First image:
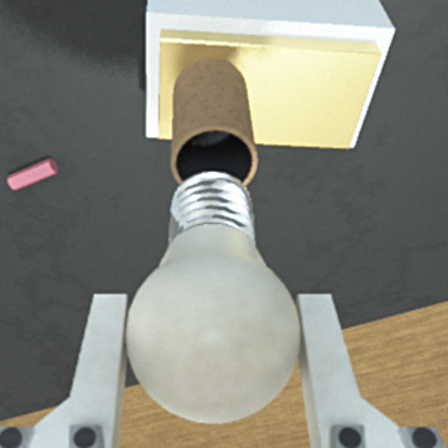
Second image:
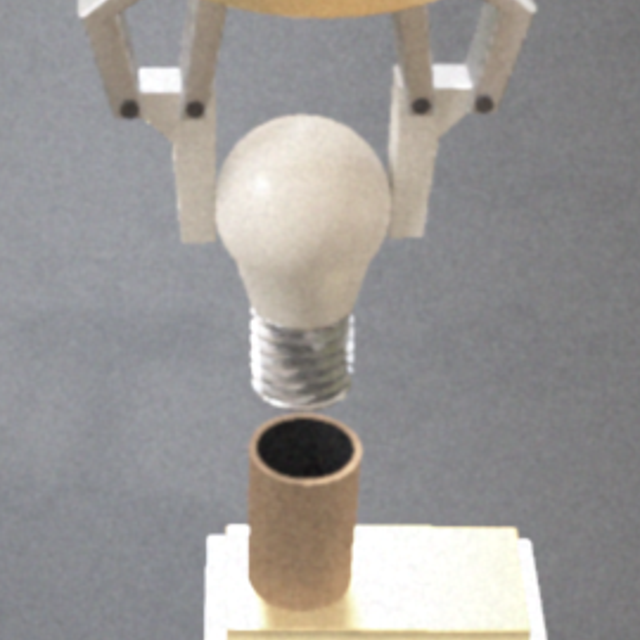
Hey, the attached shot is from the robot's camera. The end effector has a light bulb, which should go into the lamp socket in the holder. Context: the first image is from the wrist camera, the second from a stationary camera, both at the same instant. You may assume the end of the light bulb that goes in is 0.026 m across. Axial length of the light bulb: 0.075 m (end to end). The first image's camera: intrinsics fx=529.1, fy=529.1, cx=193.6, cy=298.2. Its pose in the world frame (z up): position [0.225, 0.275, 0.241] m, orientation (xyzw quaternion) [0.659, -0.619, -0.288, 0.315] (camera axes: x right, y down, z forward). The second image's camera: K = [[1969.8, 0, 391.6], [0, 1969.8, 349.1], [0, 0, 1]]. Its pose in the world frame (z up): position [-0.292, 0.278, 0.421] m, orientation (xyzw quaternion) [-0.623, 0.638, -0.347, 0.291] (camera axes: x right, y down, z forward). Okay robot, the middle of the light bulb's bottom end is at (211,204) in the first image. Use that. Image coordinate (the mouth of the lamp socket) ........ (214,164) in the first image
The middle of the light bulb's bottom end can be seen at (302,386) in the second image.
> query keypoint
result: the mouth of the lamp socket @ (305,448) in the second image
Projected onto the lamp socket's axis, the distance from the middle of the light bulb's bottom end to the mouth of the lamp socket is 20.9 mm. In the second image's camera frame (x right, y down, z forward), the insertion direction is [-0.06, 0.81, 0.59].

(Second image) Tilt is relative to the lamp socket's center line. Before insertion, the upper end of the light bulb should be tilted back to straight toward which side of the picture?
Right
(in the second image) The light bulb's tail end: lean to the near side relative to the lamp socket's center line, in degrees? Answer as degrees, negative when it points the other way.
-3
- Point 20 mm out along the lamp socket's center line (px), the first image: (216,202)
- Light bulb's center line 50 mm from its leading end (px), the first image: (212,323)
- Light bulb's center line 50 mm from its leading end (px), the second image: (302,217)
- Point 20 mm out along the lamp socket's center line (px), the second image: (308,388)
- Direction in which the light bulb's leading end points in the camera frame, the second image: [-0.03, 0.84, 0.54]
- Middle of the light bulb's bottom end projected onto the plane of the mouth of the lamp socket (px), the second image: (299,448)
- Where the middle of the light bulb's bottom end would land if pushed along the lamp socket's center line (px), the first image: (209,164)
